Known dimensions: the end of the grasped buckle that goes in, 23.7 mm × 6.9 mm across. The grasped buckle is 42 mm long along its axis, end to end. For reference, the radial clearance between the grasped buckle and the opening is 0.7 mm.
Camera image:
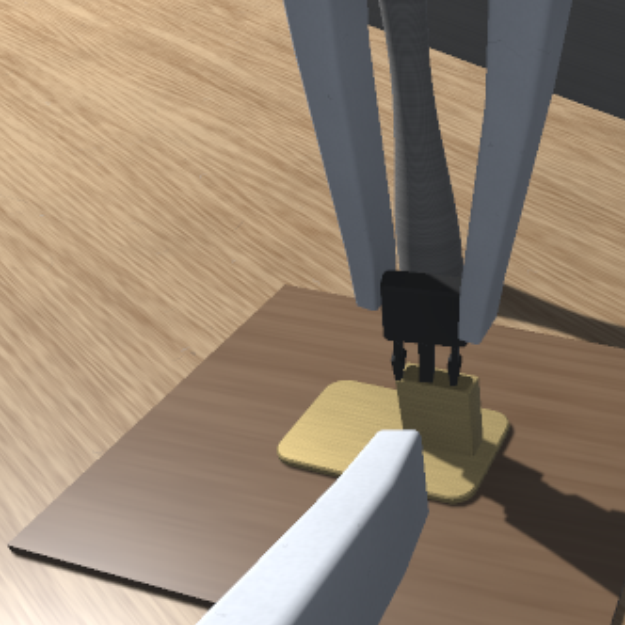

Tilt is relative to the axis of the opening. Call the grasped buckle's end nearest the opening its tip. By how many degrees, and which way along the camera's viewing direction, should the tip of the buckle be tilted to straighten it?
8° toward the camera

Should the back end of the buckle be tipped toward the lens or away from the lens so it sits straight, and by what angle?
Away from the lens, 8°

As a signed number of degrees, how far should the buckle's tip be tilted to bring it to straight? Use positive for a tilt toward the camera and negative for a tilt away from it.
+8°

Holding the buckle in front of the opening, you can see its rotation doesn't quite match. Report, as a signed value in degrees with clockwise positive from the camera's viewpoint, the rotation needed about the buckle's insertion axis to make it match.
+16 degrees

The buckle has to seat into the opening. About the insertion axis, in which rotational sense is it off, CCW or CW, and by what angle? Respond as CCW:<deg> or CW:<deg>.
CCW:16

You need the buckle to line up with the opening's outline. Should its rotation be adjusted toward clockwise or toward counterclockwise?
It should be adjusted toward clockwise.

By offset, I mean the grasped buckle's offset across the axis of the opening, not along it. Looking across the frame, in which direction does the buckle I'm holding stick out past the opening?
To the left.

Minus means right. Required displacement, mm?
-3.3 mm

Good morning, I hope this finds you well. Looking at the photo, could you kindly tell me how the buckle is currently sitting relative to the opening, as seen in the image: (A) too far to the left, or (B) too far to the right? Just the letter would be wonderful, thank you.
A

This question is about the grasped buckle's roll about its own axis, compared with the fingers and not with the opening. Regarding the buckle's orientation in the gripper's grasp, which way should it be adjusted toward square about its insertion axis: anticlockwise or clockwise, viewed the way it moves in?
Clockwise

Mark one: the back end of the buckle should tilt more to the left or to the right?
left

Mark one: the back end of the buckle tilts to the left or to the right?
right

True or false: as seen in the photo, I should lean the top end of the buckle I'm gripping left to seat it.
True
